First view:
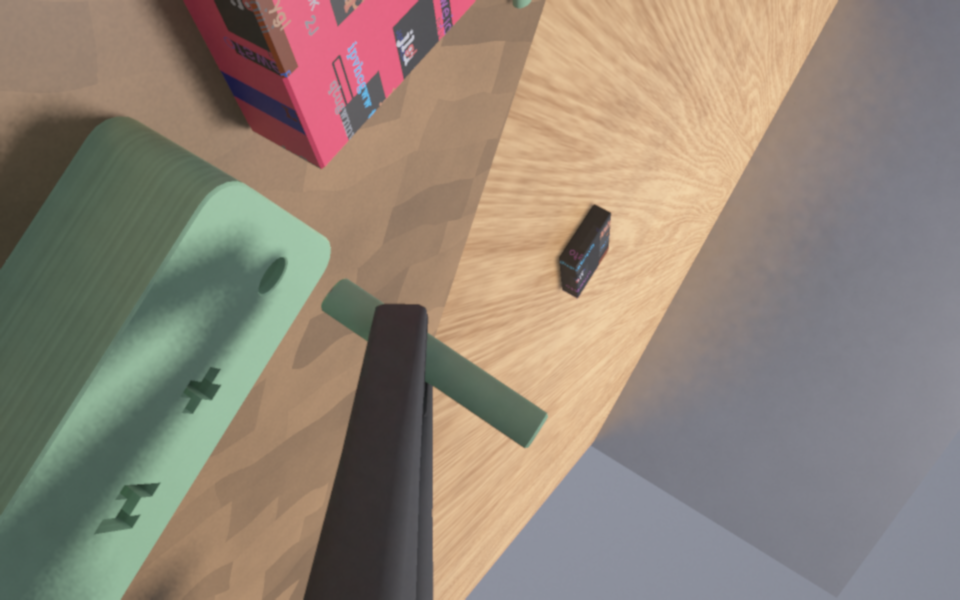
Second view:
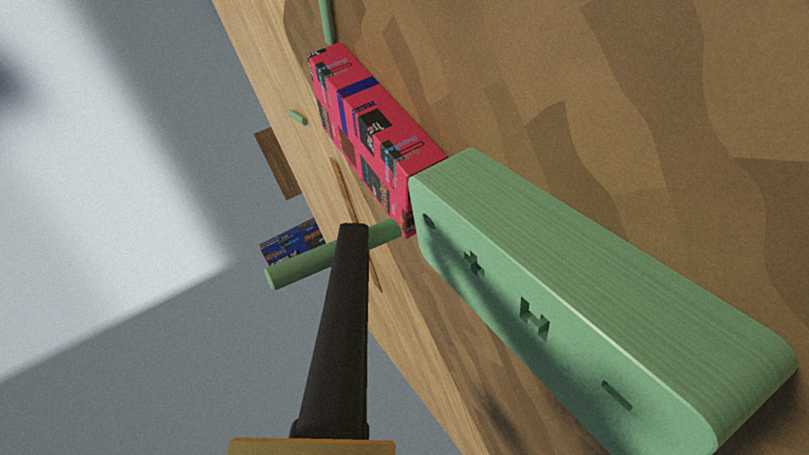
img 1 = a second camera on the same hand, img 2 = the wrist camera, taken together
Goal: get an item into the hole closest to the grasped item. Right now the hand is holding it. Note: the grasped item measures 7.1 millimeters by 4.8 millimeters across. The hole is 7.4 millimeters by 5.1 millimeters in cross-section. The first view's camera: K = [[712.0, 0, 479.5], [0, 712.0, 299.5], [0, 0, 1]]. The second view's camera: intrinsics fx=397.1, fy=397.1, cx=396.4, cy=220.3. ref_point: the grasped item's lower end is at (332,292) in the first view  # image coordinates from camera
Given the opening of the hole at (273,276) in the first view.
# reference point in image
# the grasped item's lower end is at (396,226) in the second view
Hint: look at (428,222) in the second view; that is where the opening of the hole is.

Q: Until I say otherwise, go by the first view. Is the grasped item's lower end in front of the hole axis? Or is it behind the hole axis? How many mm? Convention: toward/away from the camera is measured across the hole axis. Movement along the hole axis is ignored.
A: 2 mm behind

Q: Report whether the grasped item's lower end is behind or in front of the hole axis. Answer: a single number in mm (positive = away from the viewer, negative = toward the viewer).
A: 2

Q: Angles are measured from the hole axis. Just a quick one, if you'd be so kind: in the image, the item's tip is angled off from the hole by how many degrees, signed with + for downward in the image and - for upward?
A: -2°

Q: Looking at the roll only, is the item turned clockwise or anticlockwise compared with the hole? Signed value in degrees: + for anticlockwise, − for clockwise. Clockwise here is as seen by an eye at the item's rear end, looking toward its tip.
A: -21

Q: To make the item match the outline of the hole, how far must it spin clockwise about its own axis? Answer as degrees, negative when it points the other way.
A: -21

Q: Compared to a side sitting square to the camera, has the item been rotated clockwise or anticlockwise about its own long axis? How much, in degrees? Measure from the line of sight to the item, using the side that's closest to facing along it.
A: 18° clockwise

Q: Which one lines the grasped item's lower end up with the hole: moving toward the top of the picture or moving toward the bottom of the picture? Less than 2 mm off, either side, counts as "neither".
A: down

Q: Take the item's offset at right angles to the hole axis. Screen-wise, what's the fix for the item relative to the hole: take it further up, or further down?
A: Take it further down on the screen.

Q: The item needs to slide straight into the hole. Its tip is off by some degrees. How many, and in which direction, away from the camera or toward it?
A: 10 degrees, toward the camera.
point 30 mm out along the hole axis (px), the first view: (412,364)
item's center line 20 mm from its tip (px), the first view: (428,357)
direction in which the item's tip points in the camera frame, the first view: [-0.83, -0.54, 0.13]
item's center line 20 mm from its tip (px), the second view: (340,250)
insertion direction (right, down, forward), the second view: [0.85, -0.45, 0.29]
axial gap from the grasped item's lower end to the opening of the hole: 10 mm
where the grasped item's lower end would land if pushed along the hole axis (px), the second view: (423,212)
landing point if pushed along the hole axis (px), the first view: (288,265)
